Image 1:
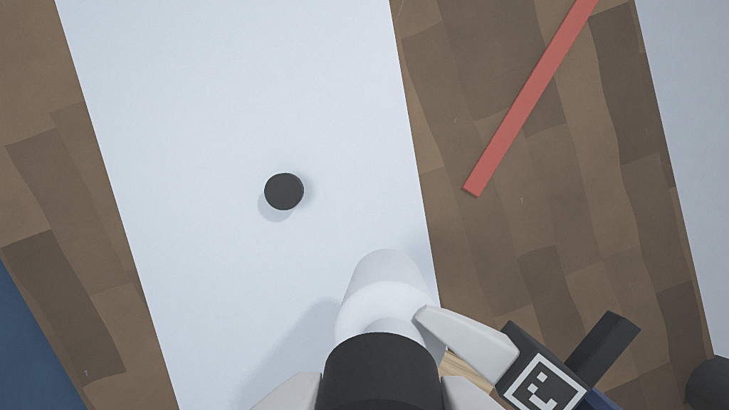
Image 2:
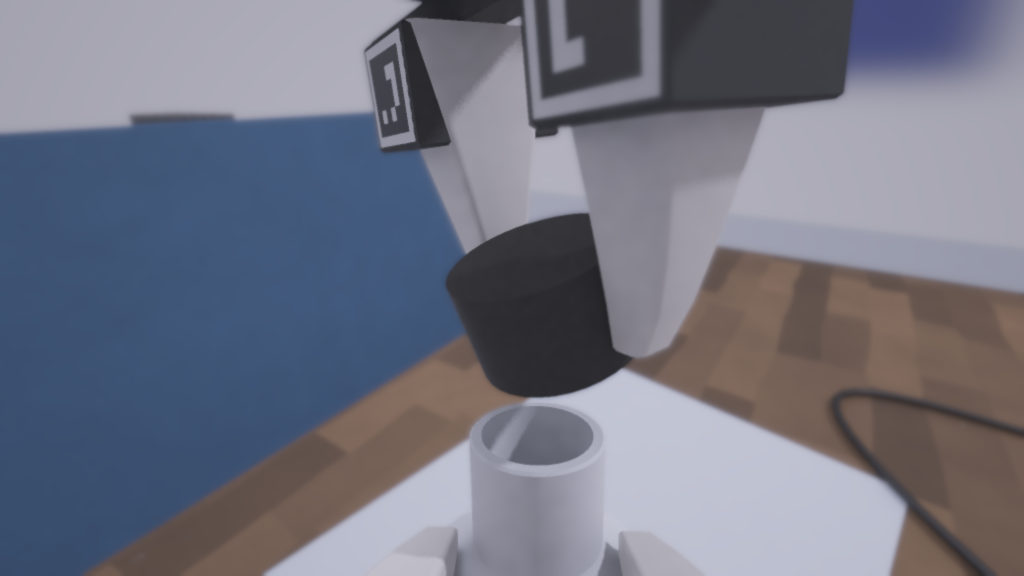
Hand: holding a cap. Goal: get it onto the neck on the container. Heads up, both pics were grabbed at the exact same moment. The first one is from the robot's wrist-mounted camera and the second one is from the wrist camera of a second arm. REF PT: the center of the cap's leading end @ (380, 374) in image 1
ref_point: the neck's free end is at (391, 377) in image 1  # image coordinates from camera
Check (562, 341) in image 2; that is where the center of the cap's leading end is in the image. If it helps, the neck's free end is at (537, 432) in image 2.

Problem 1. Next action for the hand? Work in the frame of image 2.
Tilt the cap's tail end 17 deg right and 14 deg away from the camera, pivoting on its leading end. Shift the cap 3.8 mm left and 6.9 mm toward the camera. Then slide it straight on.

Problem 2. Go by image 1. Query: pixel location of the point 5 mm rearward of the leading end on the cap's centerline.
(380, 393)

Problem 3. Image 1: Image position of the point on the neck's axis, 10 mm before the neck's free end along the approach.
(393, 400)

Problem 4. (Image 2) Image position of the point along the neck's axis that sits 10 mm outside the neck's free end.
(536, 370)

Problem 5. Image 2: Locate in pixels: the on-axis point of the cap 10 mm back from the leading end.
(543, 287)

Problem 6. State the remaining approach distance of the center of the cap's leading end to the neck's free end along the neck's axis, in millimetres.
12.0 mm

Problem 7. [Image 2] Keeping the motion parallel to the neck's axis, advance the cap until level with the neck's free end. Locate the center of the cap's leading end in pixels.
(561, 410)

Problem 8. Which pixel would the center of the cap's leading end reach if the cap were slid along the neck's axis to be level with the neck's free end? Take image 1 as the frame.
(380, 350)

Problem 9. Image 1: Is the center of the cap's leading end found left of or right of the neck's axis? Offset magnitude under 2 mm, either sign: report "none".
Left
